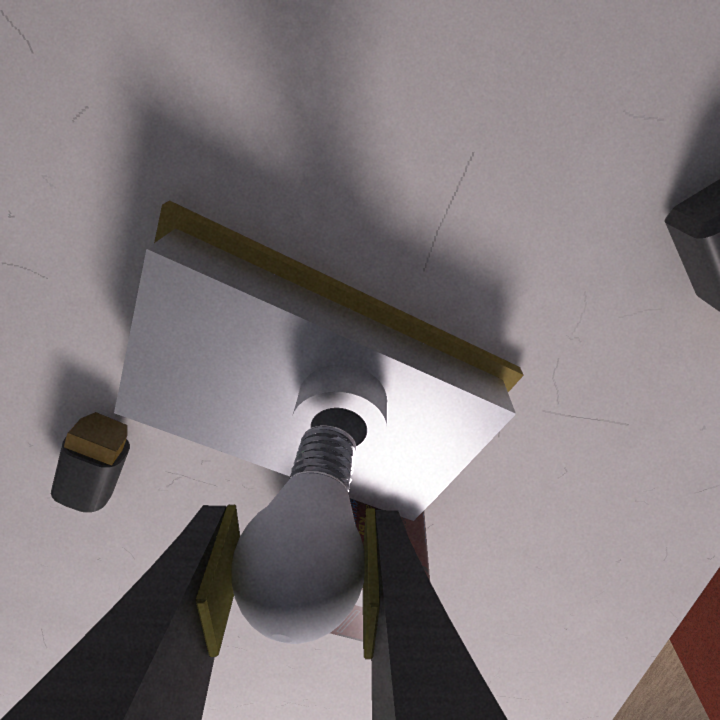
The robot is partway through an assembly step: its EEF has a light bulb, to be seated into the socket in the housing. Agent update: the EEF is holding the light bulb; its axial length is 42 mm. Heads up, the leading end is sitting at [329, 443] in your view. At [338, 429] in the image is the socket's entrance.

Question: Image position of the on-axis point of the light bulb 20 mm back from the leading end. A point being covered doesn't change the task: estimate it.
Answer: [311, 517]

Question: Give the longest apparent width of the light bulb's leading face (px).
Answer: 54

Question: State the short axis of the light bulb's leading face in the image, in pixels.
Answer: 35

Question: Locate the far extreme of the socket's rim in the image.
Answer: [335, 449]

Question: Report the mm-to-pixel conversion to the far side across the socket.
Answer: 2.8

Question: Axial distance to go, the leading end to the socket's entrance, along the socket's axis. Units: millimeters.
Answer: 7.7 mm

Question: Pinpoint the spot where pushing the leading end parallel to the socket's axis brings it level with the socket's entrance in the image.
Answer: [332, 421]

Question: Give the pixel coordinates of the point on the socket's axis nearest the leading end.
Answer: [335, 451]

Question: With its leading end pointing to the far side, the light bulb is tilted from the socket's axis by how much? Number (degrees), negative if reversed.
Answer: -6

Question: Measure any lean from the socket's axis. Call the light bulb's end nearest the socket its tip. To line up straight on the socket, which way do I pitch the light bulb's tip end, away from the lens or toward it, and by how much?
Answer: Away from the lens, 6°

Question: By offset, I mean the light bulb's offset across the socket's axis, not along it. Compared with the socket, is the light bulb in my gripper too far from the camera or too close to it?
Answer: It's too close to the camera.

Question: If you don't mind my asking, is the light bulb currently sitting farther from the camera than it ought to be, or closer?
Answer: closer

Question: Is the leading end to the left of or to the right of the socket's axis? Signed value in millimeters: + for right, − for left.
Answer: -1.9

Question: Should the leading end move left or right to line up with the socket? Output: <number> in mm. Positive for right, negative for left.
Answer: 1.9

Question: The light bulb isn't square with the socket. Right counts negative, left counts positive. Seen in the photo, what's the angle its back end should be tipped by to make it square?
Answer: -4°

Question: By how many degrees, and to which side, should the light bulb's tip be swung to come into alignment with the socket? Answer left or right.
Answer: 4 degrees, left
